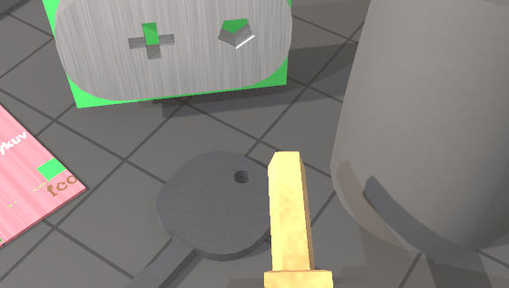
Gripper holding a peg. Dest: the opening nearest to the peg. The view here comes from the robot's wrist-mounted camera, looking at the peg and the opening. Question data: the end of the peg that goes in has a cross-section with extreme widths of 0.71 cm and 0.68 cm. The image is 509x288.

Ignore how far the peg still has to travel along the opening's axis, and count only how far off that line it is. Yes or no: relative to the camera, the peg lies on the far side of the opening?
Yes
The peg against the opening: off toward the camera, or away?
away
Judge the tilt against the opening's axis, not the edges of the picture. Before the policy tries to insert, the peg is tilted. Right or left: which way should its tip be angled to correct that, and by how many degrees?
Left, 8 degrees
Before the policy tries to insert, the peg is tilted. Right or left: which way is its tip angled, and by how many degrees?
Right, 8 degrees
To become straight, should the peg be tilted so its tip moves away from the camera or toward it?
It should be tilted so its tip moves toward the camera.
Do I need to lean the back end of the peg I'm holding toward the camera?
No.
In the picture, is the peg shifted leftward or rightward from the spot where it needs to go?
It's shifted rightward.
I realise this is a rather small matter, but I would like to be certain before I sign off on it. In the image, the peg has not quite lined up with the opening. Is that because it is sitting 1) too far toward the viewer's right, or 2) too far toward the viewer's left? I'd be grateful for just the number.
1
